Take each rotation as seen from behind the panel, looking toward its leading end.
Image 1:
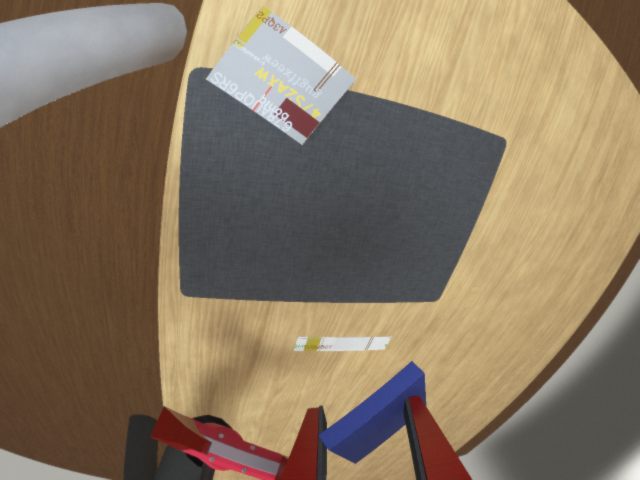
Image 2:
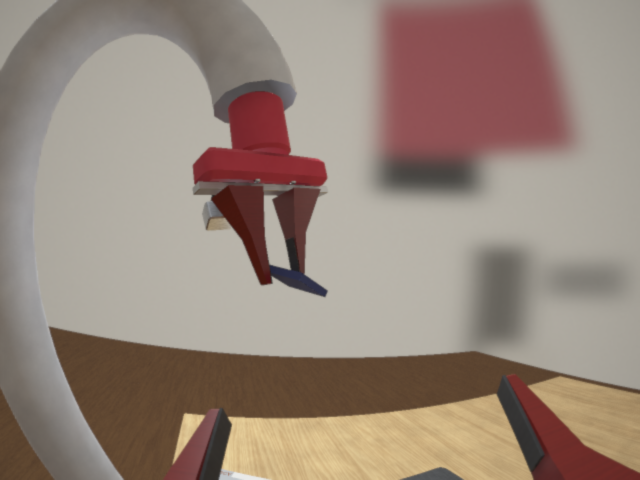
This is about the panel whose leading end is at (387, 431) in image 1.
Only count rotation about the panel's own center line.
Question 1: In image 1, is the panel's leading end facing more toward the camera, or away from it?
Away

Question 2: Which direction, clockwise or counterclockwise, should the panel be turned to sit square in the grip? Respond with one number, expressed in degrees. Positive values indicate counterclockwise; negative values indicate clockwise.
-32

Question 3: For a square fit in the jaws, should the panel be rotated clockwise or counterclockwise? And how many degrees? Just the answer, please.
Clockwise, 32°
